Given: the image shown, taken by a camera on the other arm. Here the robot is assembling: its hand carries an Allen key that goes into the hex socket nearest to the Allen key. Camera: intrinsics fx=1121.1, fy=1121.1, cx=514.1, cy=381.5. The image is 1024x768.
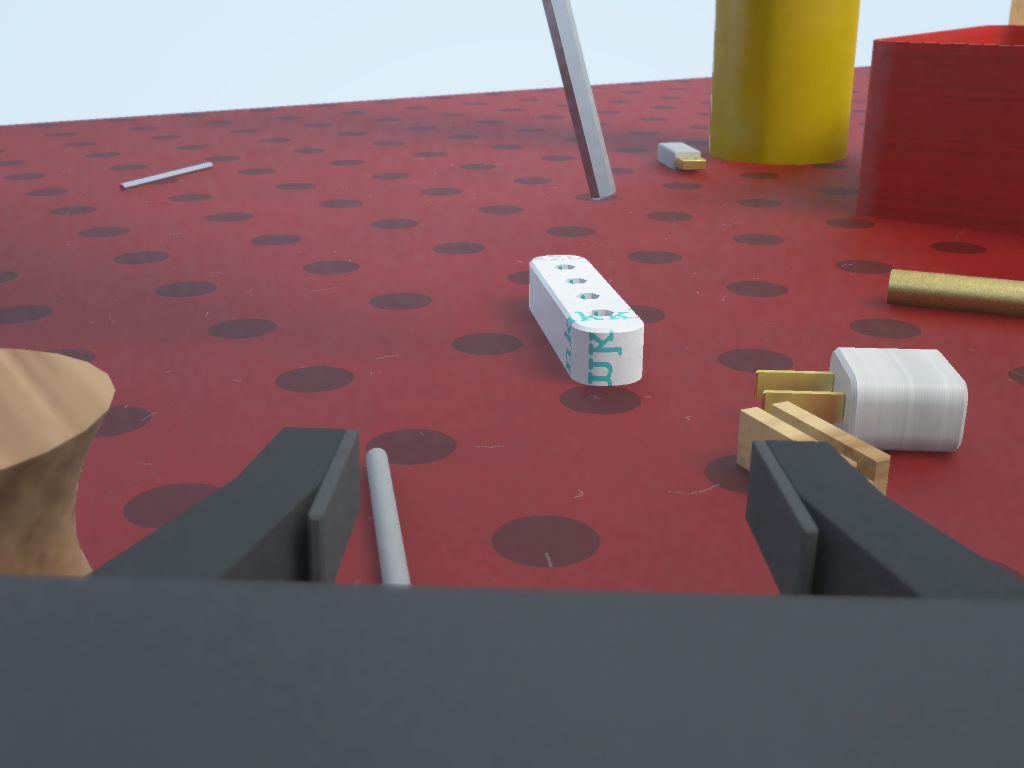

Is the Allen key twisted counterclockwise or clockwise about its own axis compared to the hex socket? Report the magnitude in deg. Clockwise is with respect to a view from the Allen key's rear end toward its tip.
0 degrees
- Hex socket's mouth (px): x=601, y=312
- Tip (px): x=604, y=196
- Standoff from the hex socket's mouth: 28.9 mm
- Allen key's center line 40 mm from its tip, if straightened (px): x=608, y=20
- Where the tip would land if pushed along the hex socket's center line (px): x=601, y=312
